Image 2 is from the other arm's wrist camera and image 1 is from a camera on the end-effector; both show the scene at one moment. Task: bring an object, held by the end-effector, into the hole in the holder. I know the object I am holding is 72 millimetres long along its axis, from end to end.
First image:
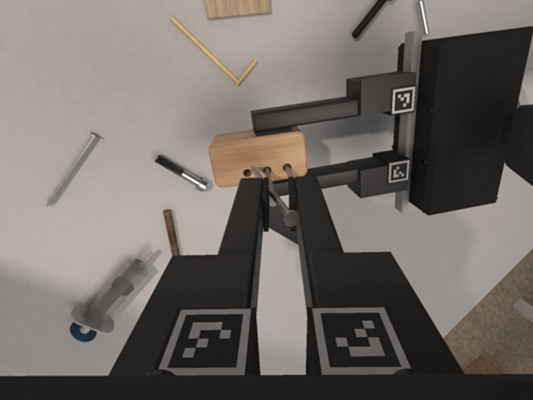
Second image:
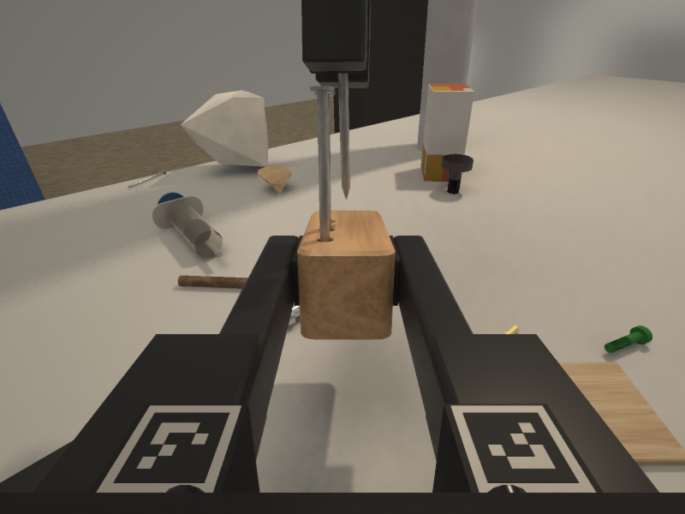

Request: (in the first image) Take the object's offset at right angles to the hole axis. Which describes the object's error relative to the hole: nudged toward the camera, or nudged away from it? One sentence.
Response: It's nudged toward the camera.
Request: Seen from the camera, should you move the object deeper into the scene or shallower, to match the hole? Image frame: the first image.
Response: Deeper
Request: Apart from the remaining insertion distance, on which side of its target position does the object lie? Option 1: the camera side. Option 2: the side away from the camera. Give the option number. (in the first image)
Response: 1
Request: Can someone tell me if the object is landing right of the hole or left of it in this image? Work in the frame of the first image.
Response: It's landing right of it.
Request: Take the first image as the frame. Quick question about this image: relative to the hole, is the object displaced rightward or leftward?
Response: It's displaced rightward.
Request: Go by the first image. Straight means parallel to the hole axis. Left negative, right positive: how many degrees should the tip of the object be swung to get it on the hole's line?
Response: 13.0°
